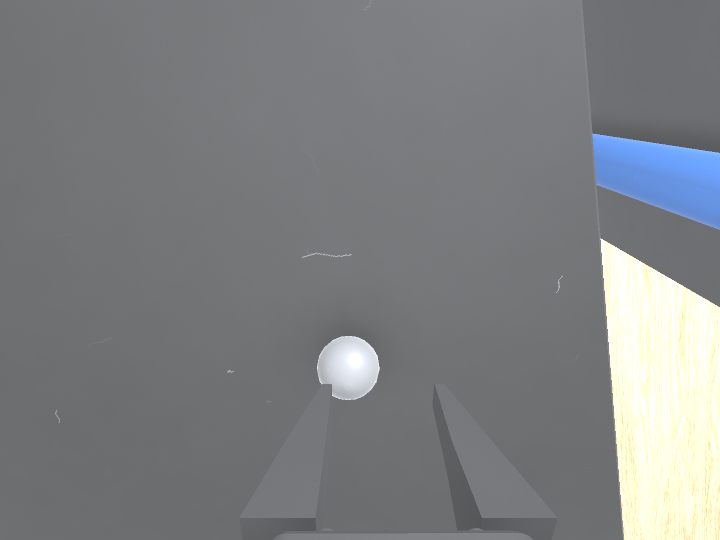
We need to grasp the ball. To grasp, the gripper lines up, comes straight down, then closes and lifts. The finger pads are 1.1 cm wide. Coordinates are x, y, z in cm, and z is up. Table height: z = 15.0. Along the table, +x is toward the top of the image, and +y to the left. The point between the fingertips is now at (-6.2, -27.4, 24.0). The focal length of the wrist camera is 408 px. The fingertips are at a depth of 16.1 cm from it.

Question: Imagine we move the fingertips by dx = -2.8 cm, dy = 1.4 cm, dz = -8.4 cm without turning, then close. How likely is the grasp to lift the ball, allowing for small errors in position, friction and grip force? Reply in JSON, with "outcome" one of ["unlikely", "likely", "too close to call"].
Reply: {"outcome": "too close to call"}
